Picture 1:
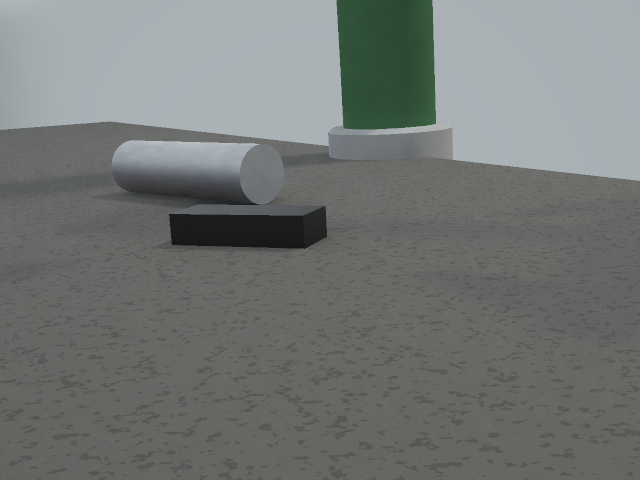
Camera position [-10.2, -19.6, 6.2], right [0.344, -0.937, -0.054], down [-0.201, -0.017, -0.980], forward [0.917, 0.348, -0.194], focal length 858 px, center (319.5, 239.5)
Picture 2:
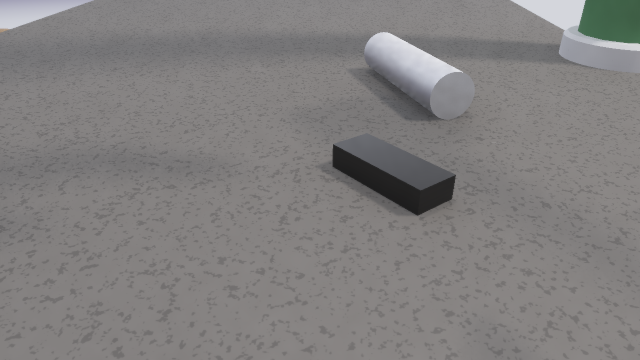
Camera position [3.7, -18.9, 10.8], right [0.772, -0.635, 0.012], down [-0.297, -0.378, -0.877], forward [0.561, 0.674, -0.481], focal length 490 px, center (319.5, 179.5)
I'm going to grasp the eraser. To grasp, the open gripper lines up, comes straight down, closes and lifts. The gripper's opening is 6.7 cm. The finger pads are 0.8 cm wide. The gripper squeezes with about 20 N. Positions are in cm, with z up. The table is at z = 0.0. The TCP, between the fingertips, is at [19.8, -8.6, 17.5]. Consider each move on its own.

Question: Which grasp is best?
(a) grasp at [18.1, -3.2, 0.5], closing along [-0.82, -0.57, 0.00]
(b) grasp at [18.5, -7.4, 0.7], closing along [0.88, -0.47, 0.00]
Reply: (b)
